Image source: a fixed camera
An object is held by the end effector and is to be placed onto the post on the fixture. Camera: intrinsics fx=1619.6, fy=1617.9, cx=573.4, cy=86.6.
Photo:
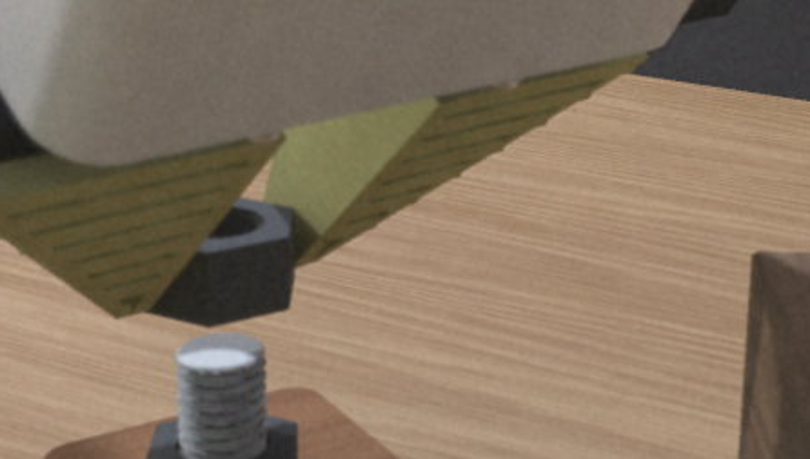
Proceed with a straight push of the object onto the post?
Yes. It's lined up and straight, so slide it straight on.
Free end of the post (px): (220, 349)
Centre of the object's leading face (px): (218, 295)
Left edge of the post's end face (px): (176, 352)
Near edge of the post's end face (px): (221, 367)
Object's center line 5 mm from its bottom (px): (217, 259)
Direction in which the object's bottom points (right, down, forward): [-0.03, 0.96, 0.26]
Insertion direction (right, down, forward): [-0.03, 0.96, 0.26]
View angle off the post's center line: 65.8°
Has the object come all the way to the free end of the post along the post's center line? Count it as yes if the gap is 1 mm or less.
No
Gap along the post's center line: 0.78 cm
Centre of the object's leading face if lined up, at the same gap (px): (219, 295)
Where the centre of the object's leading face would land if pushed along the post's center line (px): (220, 349)
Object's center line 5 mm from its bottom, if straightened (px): (217, 259)
